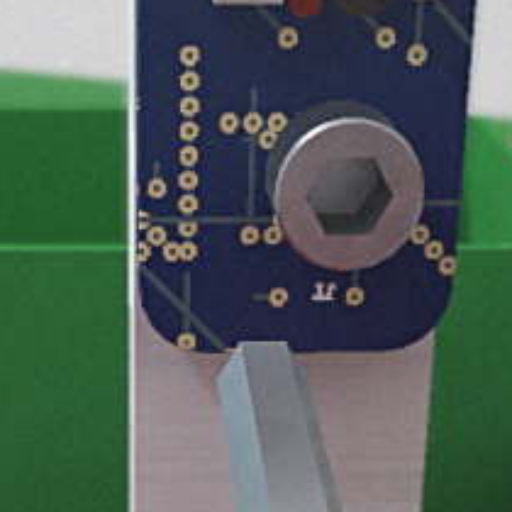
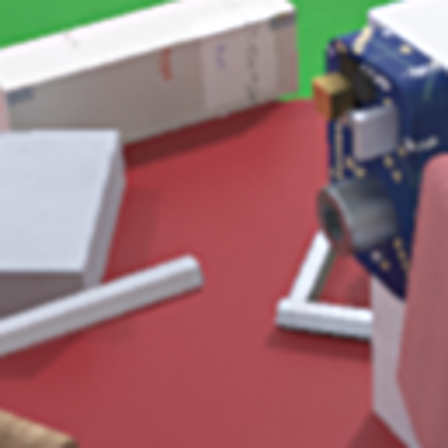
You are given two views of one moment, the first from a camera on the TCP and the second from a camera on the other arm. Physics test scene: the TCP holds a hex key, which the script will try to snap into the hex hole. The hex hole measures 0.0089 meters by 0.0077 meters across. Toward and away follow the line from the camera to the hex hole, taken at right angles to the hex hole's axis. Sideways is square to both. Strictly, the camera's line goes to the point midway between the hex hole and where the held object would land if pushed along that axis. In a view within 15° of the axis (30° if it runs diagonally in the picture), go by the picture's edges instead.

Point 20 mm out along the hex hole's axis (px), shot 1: (377, 245)

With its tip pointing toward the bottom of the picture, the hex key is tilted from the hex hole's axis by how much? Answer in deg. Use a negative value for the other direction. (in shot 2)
-1

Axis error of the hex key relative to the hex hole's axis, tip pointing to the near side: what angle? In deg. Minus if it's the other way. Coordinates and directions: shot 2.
2

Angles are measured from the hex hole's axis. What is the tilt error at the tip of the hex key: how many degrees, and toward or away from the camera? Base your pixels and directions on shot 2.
2° toward the camera
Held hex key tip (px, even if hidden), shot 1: (261, 376)

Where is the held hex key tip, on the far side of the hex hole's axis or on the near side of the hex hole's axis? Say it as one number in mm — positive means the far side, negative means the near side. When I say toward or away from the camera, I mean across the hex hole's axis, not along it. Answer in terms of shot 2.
14.7

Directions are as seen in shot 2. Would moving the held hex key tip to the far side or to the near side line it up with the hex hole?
Near side
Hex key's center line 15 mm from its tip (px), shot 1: (274, 439)
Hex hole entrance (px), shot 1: (349, 196)
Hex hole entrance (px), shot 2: (332, 222)
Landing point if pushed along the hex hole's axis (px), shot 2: (308, 237)
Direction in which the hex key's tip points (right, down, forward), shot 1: [-0.02, -0.51, 0.86]
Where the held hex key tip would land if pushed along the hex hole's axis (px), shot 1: (240, 296)
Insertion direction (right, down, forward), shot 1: [-0.03, -0.48, 0.88]
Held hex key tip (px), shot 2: (197, 273)
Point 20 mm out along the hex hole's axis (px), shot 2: (245, 250)
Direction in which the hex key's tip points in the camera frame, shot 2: [0.93, -0.30, 0.21]
